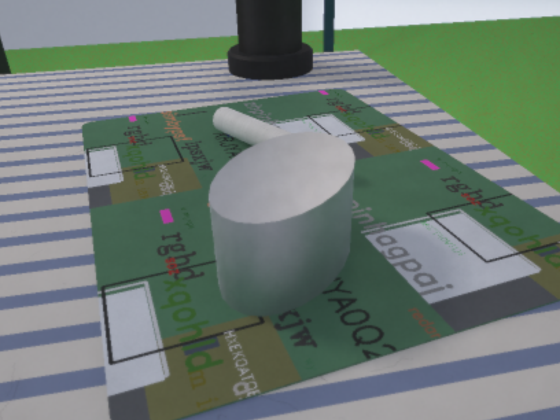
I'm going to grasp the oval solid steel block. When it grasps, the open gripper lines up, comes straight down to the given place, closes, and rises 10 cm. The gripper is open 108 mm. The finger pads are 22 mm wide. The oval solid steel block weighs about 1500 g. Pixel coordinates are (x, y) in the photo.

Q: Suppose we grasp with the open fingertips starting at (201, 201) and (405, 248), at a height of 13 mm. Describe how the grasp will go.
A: It's held firmly, and lifts cleanly.
